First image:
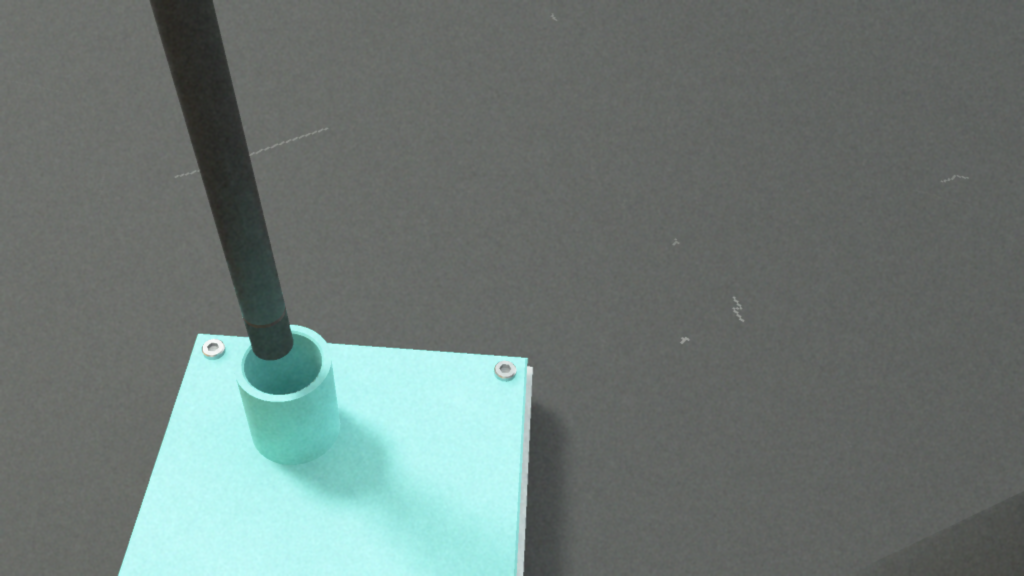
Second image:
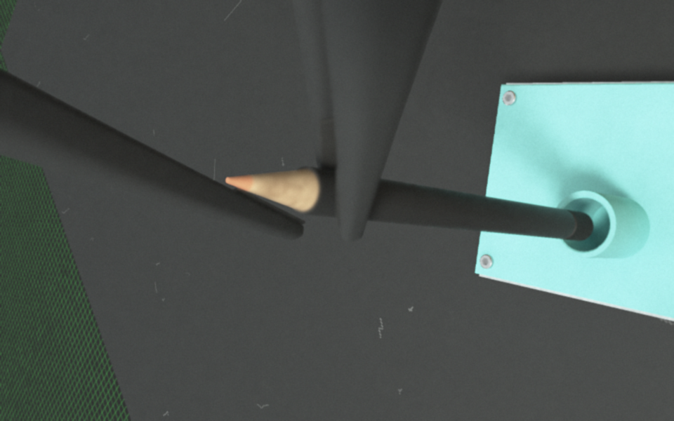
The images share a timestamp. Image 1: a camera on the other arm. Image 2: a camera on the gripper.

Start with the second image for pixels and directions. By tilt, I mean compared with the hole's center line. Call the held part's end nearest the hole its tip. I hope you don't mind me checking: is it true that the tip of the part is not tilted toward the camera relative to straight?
Yes
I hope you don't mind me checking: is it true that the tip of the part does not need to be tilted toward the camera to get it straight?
No
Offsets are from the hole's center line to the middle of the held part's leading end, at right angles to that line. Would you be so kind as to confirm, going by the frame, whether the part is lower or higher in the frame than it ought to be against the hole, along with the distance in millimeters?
Lower, 1 mm
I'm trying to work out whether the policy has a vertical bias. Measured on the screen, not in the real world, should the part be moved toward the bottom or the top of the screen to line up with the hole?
Top
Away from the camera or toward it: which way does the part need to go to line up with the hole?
away
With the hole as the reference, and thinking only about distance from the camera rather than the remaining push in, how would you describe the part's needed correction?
Further from the camera
